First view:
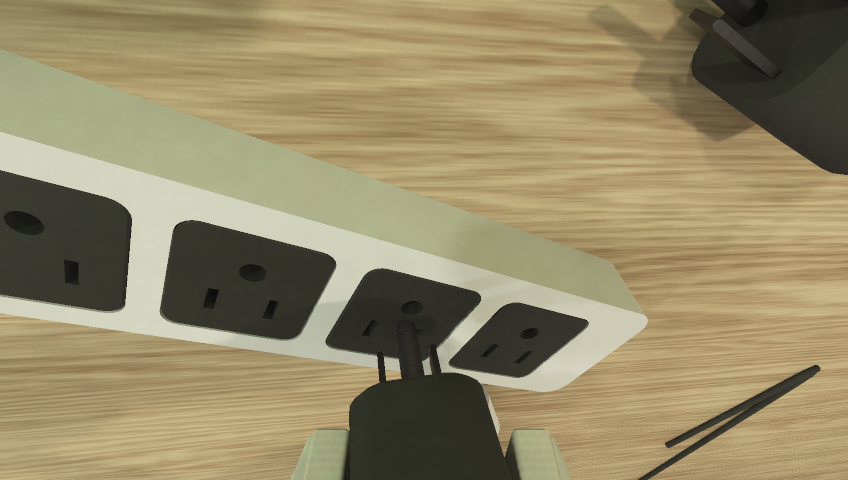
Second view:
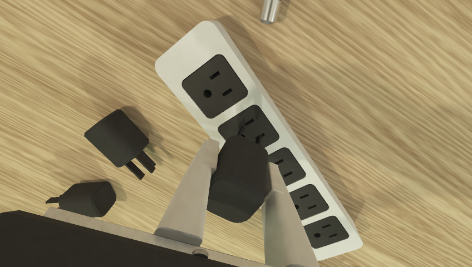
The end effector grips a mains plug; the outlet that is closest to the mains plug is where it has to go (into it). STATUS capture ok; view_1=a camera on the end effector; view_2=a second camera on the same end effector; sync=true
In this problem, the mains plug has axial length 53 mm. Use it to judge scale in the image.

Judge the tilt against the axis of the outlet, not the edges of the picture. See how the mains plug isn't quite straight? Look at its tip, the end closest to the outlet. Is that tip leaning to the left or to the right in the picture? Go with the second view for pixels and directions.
Right
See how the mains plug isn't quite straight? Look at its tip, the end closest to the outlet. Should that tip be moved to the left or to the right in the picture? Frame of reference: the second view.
Left
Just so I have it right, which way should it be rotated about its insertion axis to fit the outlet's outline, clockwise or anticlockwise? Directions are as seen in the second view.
Clockwise
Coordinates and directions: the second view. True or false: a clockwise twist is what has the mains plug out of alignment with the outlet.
False
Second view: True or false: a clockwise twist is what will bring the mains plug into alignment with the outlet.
True
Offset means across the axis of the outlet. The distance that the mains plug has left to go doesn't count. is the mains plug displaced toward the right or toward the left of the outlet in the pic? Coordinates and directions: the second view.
toward the left
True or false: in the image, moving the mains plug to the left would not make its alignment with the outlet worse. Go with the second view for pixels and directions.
False
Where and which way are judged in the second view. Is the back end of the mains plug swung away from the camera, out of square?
Yes
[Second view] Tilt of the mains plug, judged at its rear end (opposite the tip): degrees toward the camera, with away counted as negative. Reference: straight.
-5°
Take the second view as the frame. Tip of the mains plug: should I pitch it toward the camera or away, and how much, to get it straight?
Away, 5°
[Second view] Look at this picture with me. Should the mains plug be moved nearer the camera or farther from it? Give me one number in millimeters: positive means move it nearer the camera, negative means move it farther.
+1 mm
